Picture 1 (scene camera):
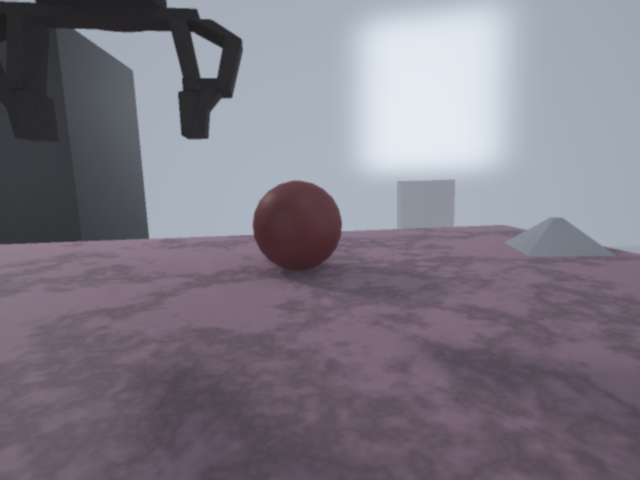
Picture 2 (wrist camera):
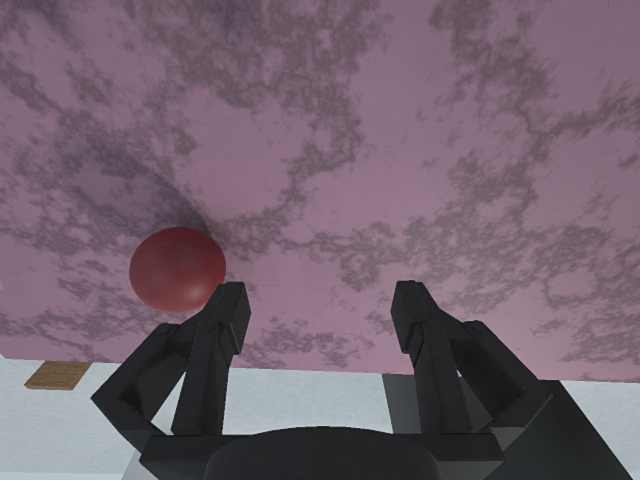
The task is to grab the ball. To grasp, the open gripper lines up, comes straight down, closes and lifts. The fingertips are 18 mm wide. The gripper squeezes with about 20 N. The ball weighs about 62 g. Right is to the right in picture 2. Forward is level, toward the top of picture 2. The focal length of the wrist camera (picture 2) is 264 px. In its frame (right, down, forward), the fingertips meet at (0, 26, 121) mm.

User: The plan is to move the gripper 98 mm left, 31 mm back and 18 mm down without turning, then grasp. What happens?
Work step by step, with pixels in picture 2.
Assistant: Open fingertips: (94, 312) and (207, 311)
Their height above the table: 65 mm
Way in: clear.
Between the pads: nothing. They close 6 mm short of it.
Answer: The fingers miss it, and close on air.
